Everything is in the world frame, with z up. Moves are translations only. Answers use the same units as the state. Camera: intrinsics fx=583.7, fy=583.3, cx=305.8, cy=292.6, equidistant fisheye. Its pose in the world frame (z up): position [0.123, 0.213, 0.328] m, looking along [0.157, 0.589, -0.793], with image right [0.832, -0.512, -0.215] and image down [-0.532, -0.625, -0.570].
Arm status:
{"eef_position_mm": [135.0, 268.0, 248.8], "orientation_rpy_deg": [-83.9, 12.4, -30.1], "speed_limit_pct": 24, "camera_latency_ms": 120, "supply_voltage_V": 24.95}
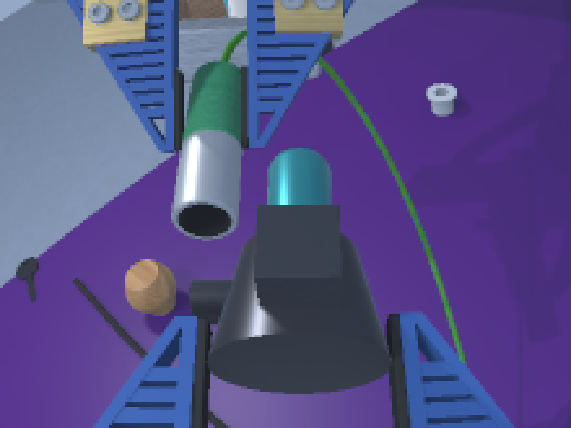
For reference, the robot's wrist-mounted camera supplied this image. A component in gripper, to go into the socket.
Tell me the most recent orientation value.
[-83.9, 12.4, -30.1]
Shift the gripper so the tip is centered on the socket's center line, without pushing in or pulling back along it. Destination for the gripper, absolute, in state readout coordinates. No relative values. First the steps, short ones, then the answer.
Now at [135.0, 268.0, 248.8]
Move by [-20.9, 14.6, -14.7]
x: 135.0 - 20.9 = 114.1
y: 268.0 + 14.6 = 282.6
z: 248.8 - 14.7 = 234.1
Answer: [114.1, 282.6, 234.1]
